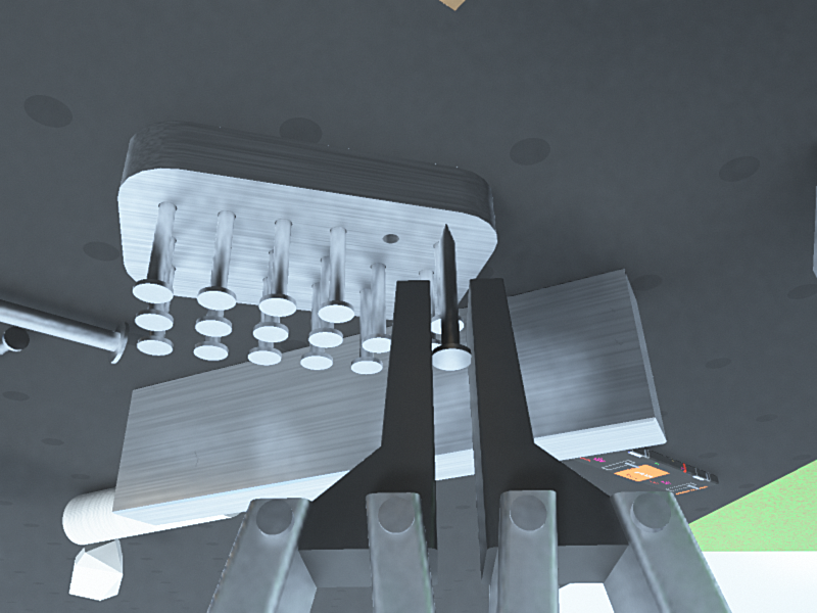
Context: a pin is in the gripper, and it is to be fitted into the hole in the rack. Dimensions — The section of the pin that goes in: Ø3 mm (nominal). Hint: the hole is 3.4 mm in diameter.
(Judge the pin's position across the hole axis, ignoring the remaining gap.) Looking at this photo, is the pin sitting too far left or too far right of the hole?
It's sitting too far right.

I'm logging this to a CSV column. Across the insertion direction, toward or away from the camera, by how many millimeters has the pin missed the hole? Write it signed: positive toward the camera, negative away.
13.7

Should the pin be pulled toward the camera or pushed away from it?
pushed

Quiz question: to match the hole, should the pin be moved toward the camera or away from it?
Away from it

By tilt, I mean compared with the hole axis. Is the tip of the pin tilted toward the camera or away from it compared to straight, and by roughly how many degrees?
Away from the camera, 5°

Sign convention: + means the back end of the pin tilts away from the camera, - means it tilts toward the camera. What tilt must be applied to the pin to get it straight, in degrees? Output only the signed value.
+5
